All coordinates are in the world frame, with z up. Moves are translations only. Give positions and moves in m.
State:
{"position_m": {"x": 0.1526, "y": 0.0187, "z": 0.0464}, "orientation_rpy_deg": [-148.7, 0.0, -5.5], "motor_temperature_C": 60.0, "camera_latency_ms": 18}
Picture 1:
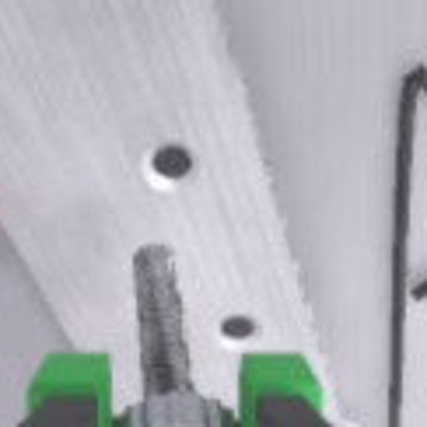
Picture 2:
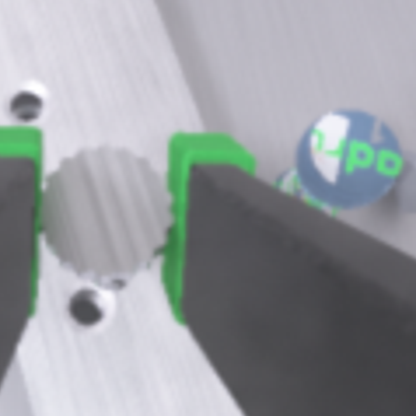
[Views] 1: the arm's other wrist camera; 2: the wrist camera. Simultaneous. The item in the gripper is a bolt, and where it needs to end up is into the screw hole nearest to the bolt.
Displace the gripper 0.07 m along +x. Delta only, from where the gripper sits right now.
{"x": 0.0700, "y": 0.0000, "z": 0.0000}
